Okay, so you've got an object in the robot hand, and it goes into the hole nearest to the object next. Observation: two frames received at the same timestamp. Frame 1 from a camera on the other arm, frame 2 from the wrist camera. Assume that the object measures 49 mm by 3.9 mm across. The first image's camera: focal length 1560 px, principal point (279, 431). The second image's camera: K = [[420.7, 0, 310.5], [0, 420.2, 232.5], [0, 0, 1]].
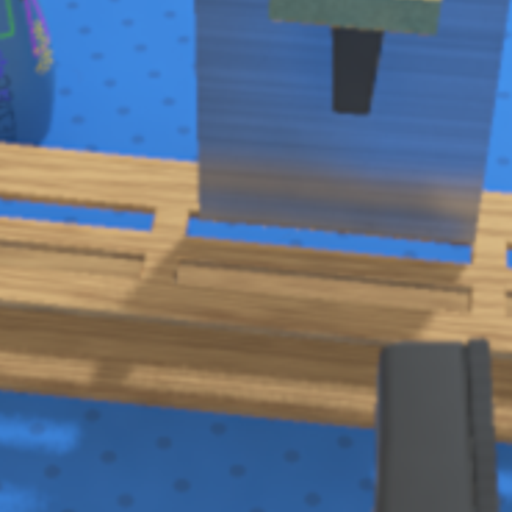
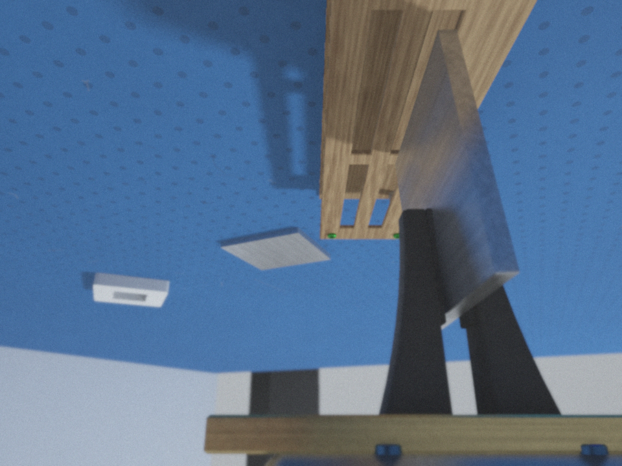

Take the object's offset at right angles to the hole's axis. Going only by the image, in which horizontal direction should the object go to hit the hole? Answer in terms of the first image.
Leftward

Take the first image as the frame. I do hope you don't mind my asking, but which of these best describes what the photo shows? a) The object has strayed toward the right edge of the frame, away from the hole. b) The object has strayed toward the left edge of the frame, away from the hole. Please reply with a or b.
a

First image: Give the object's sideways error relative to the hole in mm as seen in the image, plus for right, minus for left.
+1.3 mm

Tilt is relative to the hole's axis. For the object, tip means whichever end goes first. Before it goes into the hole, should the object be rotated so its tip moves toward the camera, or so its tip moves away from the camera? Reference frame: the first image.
It should be rotated so its tip moves away from the camera.
